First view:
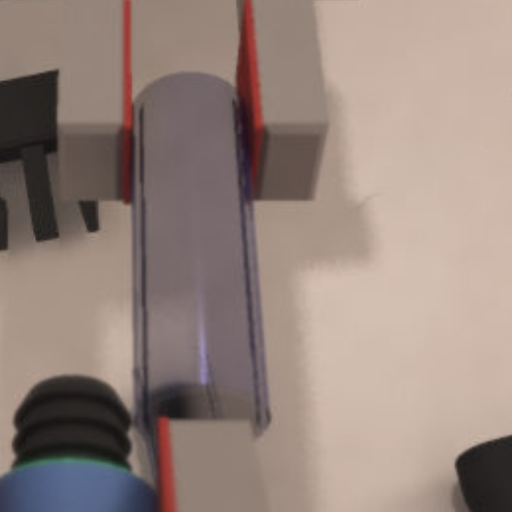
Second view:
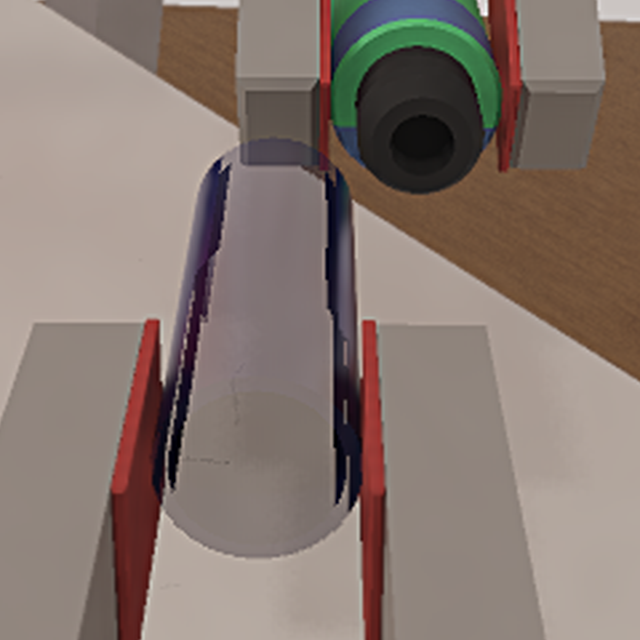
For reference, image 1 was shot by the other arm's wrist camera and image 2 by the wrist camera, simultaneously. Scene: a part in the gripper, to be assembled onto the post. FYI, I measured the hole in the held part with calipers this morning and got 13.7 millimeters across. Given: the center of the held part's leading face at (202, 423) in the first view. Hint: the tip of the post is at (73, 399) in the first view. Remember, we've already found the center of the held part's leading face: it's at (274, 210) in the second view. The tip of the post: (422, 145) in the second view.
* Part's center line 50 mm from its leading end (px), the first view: (188, 115)
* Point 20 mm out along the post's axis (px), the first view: (75, 260)
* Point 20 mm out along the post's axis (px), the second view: (433, 224)
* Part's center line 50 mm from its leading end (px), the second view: (257, 468)
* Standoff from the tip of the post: 1.0 mm
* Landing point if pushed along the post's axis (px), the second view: (274, 206)
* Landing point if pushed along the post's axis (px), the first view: (202, 430)
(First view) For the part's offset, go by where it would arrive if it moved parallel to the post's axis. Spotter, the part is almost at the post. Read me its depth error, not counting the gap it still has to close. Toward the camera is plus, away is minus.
-7.2 mm
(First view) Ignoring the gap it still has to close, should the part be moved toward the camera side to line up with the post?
Yes
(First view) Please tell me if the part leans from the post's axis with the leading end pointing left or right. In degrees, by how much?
0.0°
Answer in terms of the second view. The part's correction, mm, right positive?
15.3 mm
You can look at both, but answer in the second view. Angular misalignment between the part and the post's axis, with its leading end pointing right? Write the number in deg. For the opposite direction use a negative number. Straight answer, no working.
0.0
